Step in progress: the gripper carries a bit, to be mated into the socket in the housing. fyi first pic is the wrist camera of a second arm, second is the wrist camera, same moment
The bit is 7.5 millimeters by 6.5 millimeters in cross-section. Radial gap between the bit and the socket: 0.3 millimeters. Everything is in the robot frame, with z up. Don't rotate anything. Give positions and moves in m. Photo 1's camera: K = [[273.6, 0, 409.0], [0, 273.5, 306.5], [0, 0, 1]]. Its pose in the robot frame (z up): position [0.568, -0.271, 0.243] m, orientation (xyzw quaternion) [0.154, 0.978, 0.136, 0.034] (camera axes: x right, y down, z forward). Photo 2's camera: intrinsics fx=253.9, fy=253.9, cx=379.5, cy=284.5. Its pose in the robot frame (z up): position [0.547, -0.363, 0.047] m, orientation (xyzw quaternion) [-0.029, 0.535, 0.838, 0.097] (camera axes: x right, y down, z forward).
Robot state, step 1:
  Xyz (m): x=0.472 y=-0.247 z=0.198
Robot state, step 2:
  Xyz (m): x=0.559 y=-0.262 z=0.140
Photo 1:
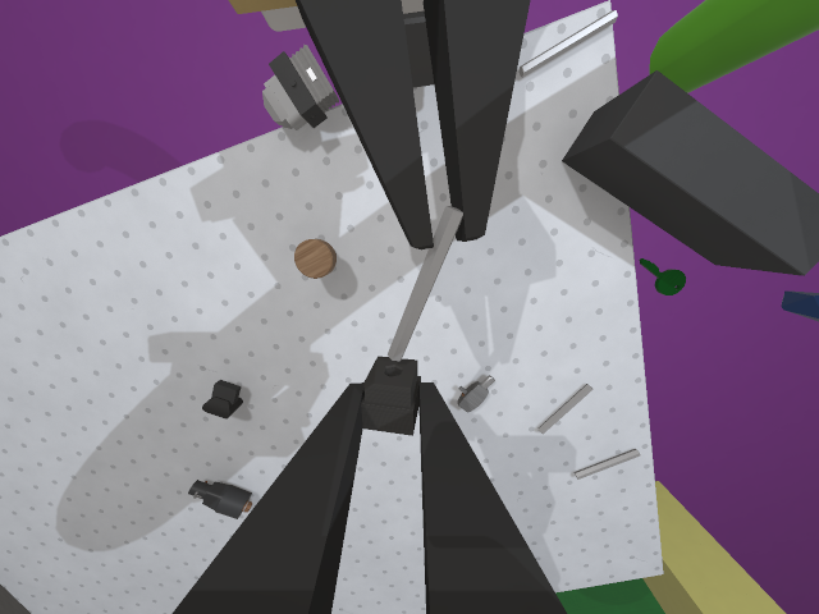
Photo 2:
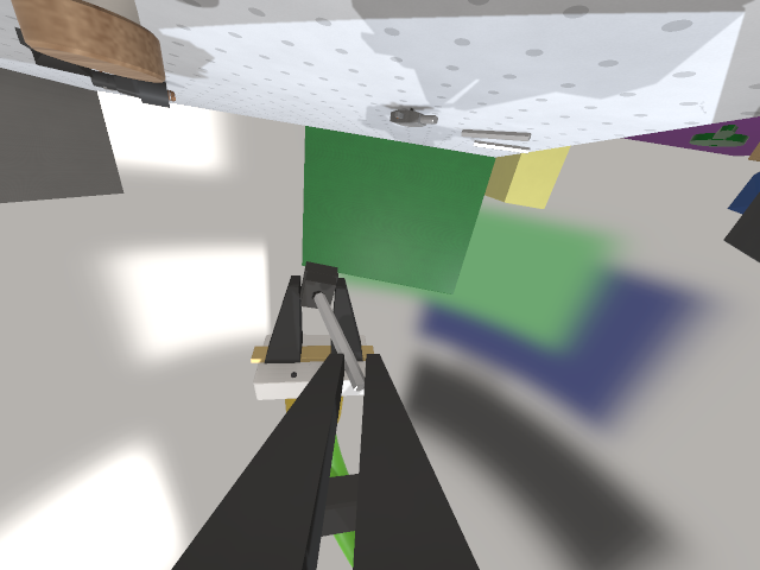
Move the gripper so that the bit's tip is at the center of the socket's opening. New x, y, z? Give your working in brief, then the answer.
Now at x=0.559 y=-0.262 z=0.140
Move by x=0.002 y=0.005 z=0.003
x: 0.559 + 0.002 = 0.561
y: -0.262 + 0.005 = -0.257
z: 0.140 + 0.003 = 0.143
Answer: x=0.561 y=-0.257 z=0.143
